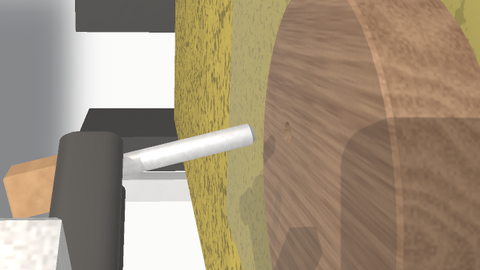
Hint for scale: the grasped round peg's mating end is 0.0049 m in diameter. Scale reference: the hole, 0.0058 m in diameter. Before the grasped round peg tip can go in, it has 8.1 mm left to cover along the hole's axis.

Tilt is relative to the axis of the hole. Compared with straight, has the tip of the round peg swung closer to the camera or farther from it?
farther
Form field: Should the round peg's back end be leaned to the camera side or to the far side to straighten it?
The back end should be leaned 2° to the far side.
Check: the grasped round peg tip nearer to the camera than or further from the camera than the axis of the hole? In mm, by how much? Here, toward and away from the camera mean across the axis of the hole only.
nearer, 0.5 mm
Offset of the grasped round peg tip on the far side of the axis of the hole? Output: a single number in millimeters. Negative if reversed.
-0.5
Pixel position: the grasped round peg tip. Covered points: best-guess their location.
[252, 133]
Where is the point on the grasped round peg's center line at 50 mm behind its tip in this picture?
[34, 186]
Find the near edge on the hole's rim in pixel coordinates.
[290, 134]
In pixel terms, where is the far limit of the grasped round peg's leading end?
[251, 133]
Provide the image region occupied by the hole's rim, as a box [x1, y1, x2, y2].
[284, 121, 290, 146]
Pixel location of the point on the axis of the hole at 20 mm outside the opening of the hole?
[200, 134]
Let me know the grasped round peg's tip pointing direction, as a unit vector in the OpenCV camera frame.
[0.97, -0.23, 0.10]
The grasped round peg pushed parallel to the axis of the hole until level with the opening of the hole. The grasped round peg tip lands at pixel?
[288, 133]
